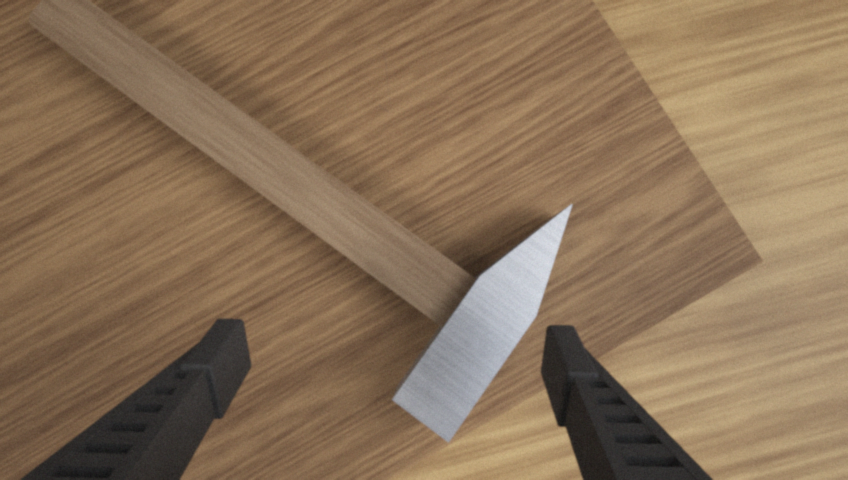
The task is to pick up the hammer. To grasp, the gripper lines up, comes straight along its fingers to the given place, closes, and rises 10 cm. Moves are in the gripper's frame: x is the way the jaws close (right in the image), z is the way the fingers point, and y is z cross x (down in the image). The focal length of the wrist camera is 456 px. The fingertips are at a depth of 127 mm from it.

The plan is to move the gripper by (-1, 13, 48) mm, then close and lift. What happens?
A finger hits the hammer on the way in.

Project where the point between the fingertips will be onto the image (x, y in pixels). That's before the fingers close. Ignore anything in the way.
(403, 299)

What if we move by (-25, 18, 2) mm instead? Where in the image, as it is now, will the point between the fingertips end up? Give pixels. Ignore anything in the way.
(314, 388)
